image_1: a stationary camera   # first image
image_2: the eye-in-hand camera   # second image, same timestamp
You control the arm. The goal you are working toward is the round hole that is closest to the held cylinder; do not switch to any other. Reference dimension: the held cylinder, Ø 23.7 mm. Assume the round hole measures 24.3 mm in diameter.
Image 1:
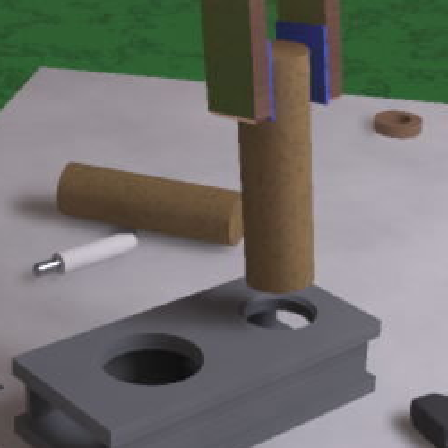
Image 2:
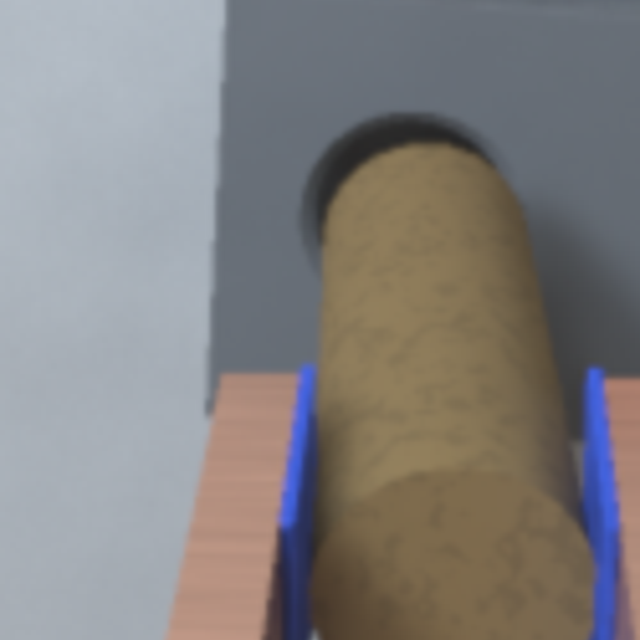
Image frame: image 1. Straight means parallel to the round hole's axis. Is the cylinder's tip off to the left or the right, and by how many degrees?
The right, 5°

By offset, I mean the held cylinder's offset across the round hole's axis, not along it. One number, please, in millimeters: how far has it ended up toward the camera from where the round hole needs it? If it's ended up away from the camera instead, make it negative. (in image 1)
+3 mm

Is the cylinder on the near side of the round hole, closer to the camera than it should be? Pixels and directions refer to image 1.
Yes
